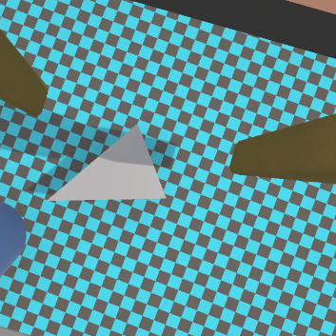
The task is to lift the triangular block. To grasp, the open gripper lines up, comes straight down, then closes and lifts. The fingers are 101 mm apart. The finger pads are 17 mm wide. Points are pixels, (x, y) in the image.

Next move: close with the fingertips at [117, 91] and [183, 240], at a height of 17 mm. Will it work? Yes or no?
Yes
